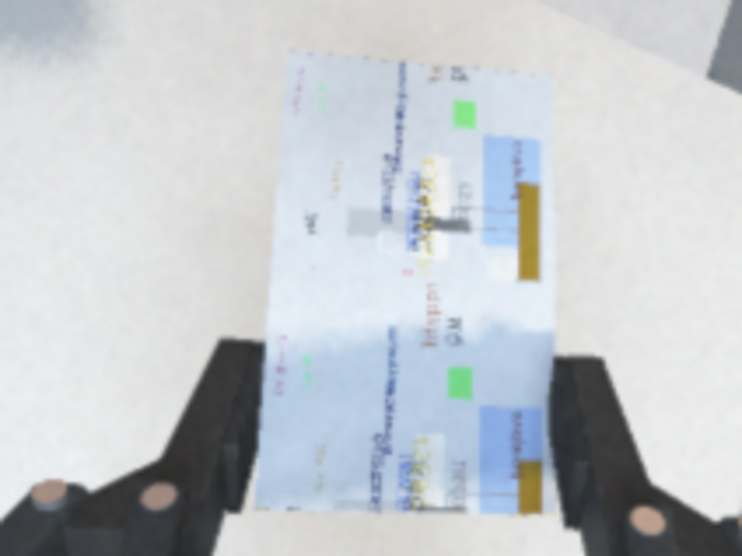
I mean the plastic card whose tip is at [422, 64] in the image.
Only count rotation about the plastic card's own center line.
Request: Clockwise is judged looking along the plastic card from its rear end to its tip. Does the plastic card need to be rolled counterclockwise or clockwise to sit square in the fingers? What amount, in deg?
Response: Counterclockwise, 8 degrees

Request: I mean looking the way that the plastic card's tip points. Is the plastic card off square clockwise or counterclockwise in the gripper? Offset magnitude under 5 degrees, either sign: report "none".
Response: Clockwise

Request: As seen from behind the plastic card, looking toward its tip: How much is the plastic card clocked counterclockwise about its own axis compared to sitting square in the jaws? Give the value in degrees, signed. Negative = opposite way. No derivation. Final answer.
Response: -8
